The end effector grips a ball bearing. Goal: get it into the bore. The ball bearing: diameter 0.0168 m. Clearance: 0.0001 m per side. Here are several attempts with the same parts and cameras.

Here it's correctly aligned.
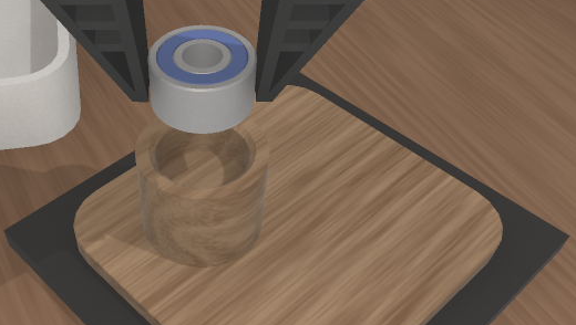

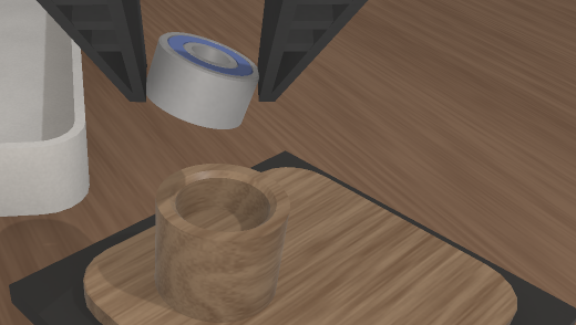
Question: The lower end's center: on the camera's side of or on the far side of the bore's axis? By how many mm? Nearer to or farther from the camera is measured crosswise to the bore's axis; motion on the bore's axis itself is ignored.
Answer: 1.3 mm to the far side
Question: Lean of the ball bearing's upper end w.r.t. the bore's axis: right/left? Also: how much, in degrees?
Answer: 15.7° right
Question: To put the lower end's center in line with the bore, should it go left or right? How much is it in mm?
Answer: 6.2 mm right
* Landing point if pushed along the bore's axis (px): [189, 192]
